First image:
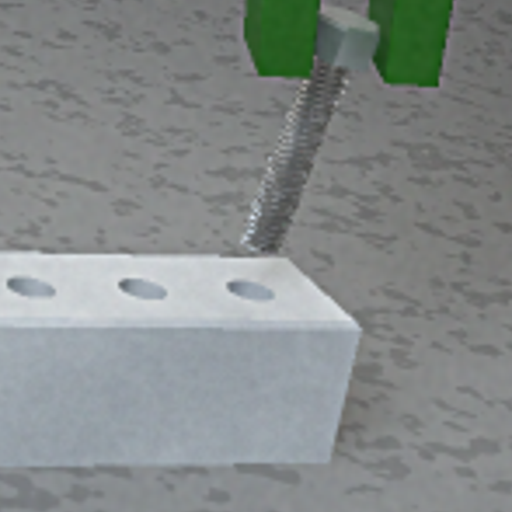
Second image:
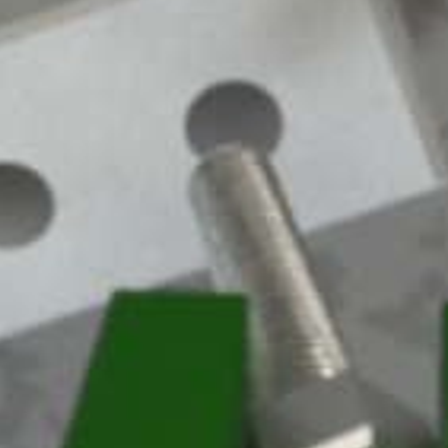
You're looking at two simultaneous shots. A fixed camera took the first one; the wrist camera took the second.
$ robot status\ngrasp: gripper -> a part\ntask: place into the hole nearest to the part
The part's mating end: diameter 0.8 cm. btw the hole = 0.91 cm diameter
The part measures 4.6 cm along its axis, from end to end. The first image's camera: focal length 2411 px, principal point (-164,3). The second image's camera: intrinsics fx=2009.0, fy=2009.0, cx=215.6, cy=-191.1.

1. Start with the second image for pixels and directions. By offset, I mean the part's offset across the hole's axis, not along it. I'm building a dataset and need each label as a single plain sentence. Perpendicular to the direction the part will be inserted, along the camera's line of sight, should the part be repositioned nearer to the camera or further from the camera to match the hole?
It should be repositioned nearer to the camera.
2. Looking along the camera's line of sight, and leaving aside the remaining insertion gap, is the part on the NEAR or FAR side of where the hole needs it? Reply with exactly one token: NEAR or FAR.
FAR
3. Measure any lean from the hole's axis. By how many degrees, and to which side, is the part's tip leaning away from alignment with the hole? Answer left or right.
8 degrees, left
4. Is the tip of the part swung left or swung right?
It's swung left.
